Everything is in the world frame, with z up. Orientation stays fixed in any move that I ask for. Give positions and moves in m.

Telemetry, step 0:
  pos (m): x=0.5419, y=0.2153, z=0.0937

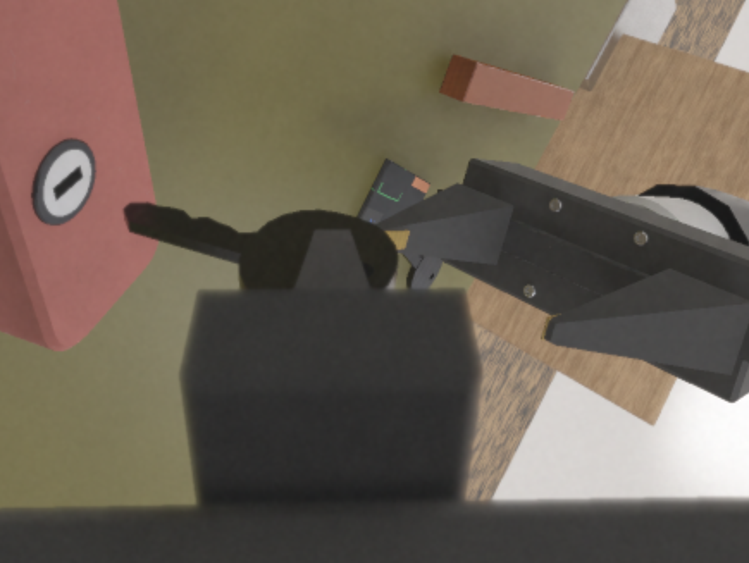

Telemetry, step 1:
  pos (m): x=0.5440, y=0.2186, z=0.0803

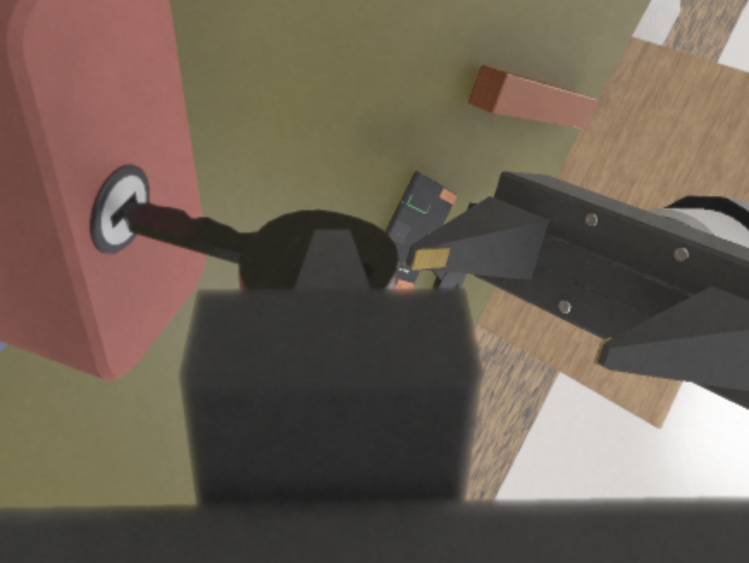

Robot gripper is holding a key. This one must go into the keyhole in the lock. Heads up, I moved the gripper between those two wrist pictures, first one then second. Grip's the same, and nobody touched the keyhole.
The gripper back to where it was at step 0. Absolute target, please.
x=0.5419, y=0.2153, z=0.0937

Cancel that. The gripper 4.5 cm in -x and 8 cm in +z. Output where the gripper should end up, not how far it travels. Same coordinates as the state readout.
x=0.4990, y=0.2186, z=0.1603
